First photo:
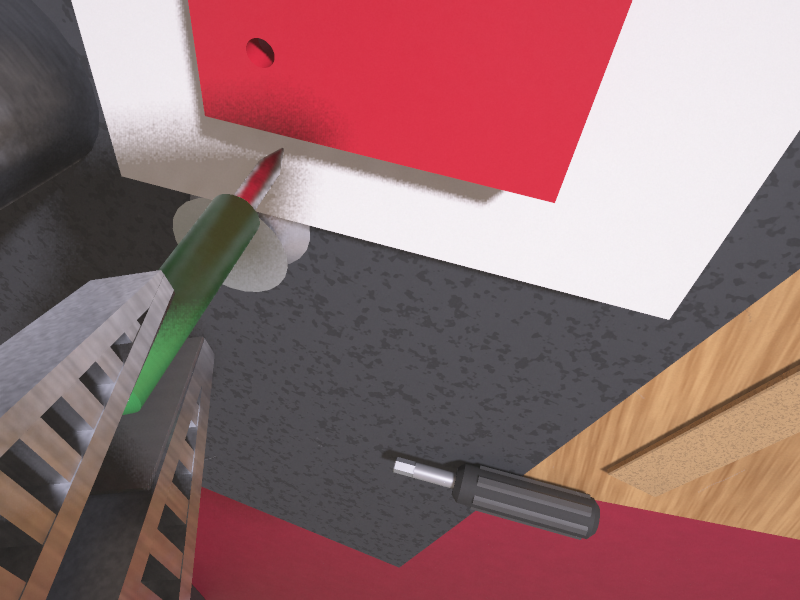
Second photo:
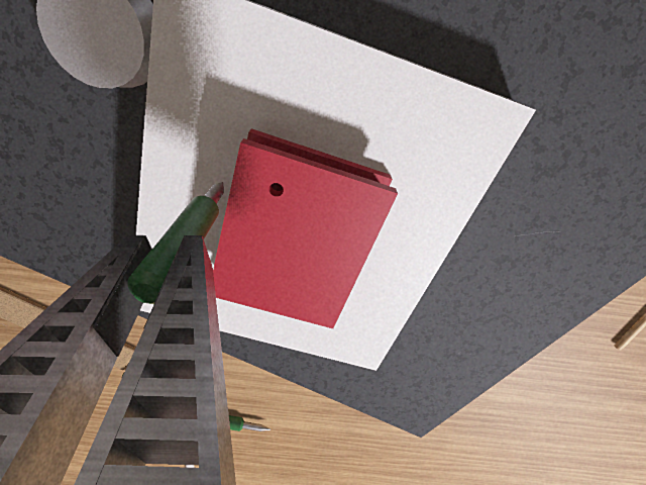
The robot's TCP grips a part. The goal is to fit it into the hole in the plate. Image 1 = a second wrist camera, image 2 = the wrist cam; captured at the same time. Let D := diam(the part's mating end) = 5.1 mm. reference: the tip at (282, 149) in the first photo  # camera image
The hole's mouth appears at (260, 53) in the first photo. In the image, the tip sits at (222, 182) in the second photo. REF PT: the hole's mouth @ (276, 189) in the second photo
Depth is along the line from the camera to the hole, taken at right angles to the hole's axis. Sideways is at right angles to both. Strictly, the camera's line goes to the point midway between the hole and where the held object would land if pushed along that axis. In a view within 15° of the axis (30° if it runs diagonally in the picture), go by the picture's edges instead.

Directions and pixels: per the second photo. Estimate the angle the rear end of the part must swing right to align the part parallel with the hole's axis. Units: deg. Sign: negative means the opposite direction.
0.1
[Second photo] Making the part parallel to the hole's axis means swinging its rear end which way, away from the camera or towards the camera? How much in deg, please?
0.0°
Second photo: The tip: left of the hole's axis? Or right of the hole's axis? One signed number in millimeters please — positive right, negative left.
-20
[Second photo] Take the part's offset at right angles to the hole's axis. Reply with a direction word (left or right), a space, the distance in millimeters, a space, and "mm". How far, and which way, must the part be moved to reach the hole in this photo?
right 20 mm
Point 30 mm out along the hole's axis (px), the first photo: (185, 132)
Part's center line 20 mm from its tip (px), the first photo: (244, 203)
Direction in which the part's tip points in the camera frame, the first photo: [0.25, -0.70, 0.66]
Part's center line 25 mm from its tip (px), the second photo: (203, 210)
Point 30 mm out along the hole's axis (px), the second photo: (263, 225)
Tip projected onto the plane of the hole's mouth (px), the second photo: (222, 182)
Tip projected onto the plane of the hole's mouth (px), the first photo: (282, 148)
